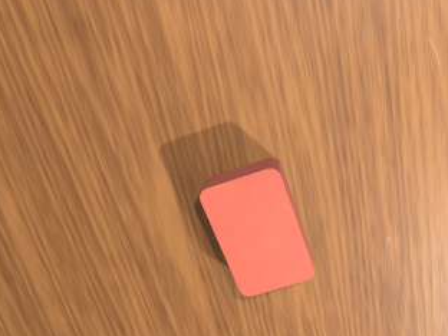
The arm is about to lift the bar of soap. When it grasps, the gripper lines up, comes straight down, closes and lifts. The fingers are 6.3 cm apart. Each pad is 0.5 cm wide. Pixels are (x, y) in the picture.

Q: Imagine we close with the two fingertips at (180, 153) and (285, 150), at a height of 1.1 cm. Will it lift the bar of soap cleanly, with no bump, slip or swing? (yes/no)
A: no
